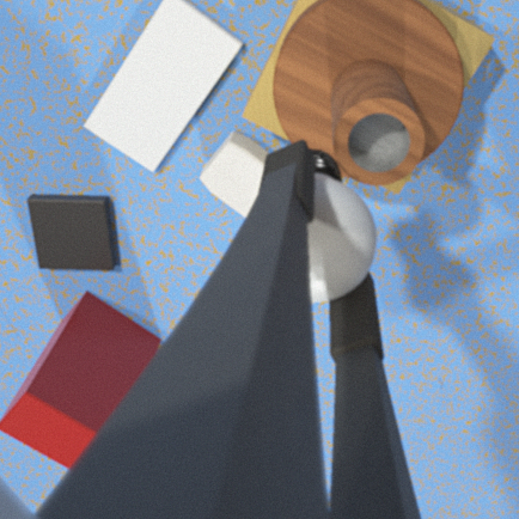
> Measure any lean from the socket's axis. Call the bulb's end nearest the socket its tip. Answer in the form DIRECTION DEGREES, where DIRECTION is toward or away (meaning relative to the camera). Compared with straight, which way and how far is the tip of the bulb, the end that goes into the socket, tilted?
toward 4

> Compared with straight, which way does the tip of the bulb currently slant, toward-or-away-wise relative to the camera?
Toward the camera

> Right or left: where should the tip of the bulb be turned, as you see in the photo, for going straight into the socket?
right

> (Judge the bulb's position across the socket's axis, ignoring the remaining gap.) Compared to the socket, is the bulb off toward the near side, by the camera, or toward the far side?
Toward the far side, 5.2 mm.

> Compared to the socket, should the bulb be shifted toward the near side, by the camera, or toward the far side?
Toward the near side, 5.2 mm.

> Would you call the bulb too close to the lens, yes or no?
No

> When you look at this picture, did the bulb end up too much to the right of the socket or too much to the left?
left
